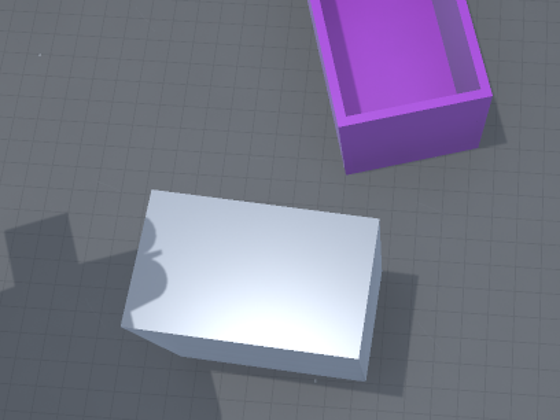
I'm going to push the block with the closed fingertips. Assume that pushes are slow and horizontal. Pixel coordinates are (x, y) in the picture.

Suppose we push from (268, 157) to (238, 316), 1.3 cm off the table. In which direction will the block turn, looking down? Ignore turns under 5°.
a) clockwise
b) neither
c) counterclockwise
c
